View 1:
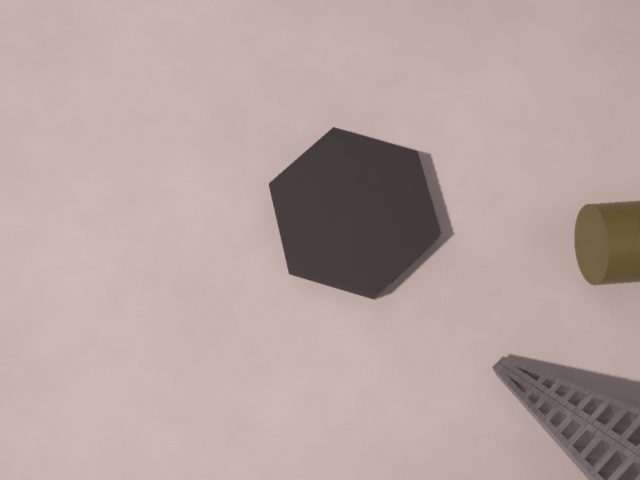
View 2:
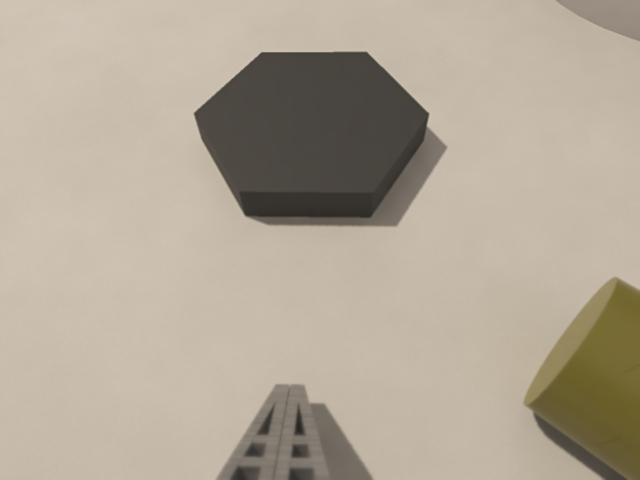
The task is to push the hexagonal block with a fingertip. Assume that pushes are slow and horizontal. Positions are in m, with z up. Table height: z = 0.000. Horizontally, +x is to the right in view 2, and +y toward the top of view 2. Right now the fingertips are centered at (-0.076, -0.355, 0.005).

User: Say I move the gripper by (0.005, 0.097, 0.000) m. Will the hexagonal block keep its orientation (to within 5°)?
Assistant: Yes
